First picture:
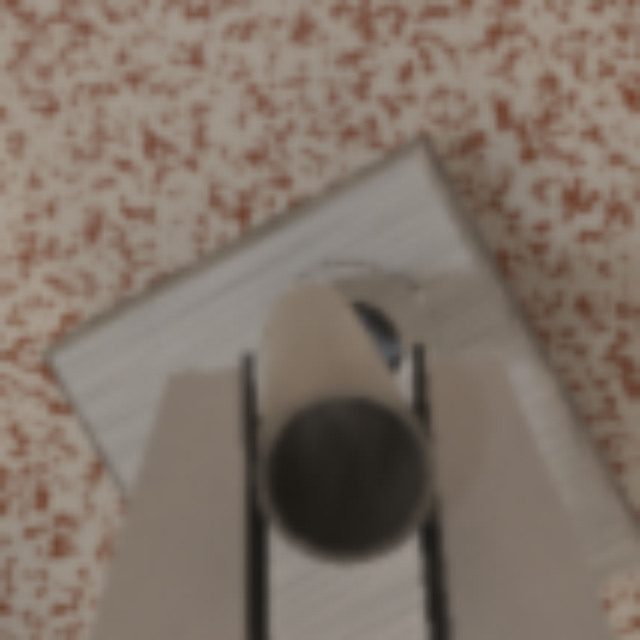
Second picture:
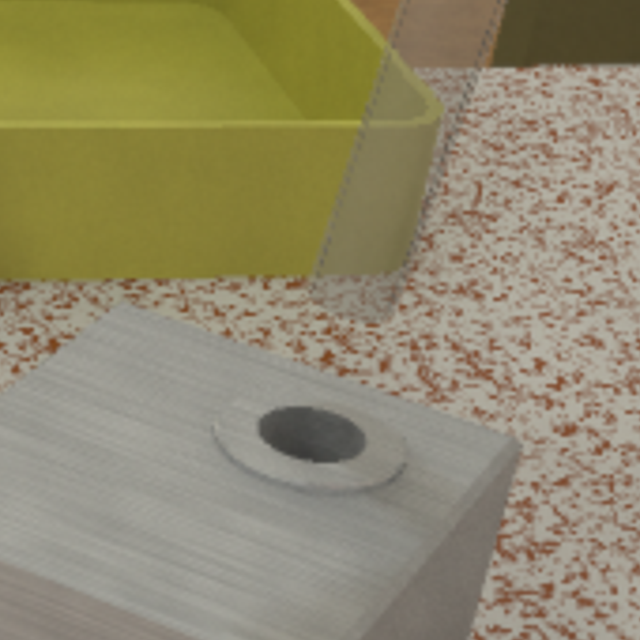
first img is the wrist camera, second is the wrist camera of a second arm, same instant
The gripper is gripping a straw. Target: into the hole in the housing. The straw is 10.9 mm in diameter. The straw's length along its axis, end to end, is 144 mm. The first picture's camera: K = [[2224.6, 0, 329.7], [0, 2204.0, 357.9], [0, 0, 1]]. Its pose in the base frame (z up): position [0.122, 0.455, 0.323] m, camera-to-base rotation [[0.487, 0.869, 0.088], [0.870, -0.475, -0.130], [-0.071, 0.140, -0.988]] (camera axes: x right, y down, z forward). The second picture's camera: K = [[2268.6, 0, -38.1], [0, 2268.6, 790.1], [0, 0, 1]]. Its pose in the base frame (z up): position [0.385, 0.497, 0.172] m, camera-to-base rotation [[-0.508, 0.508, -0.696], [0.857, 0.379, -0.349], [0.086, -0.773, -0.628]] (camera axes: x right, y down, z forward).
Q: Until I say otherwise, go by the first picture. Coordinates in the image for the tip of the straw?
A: x=311, y=326
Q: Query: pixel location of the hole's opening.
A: x=351, y=352
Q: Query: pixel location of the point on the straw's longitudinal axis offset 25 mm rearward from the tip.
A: x=314, y=339
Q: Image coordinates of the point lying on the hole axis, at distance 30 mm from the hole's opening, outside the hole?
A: x=335, y=386
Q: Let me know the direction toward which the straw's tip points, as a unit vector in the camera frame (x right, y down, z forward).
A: [-0.02, -0.08, 1.00]
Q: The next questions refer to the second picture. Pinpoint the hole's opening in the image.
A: x=311, y=434
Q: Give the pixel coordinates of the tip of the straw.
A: x=350, y=298
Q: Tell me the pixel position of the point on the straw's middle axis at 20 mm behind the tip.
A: x=403, y=146
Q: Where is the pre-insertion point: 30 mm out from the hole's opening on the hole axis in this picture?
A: x=360, y=204
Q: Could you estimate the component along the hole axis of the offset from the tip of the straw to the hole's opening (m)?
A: 0.0153 m
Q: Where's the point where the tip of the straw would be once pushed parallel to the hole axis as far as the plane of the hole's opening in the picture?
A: x=327, y=410
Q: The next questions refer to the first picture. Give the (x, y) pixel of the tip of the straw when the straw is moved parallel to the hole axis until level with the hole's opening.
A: x=320, y=311
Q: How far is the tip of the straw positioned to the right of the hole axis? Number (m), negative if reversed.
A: -0.0040
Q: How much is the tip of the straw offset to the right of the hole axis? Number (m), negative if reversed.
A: -0.0040
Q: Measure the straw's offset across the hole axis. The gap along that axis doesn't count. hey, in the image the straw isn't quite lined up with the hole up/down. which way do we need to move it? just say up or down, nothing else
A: down
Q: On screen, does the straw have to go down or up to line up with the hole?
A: Down
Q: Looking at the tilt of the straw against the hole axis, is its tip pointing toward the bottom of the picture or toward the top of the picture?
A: Down
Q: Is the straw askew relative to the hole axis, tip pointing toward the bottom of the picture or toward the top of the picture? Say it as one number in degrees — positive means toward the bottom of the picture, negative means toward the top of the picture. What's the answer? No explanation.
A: 3.7
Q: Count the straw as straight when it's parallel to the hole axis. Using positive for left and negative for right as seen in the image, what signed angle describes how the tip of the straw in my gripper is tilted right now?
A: 5.3°
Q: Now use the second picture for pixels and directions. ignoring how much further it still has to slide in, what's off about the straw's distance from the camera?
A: it's too far
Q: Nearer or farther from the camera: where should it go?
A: nearer
